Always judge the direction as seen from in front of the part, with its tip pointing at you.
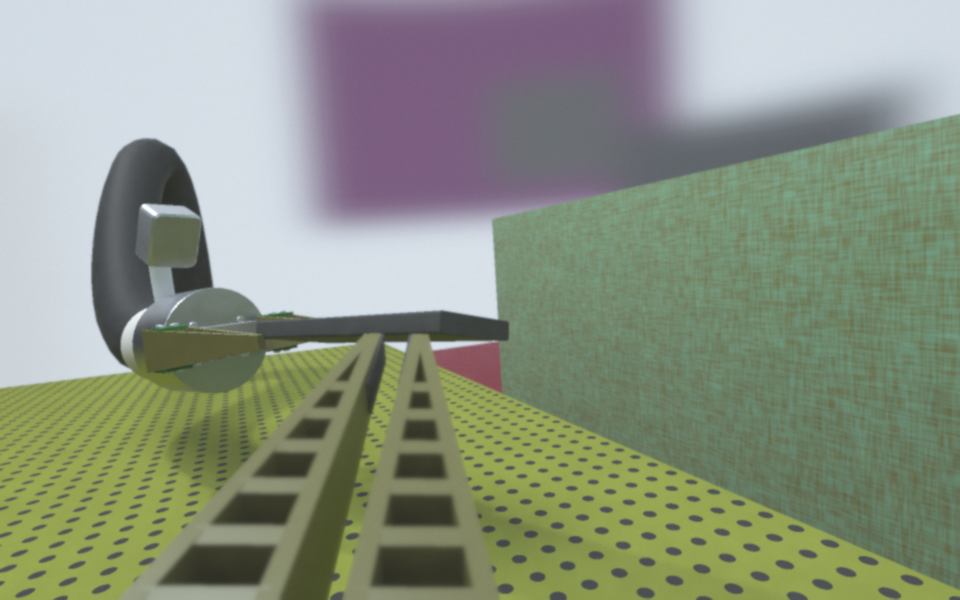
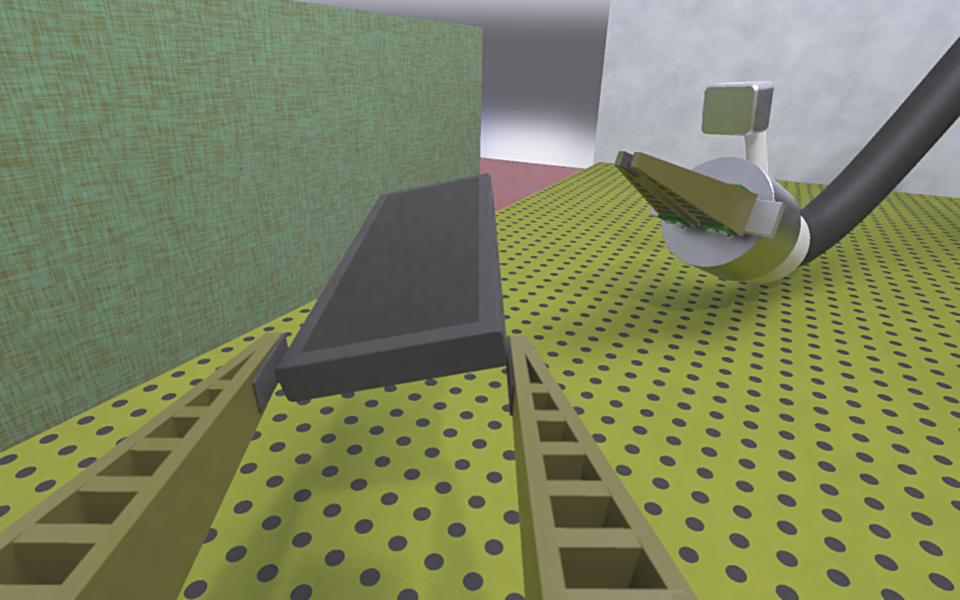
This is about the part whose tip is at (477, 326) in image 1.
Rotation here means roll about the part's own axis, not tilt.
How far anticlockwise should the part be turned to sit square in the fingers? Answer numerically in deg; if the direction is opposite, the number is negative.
12.4

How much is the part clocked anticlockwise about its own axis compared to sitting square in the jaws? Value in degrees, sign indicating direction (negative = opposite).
-12.4
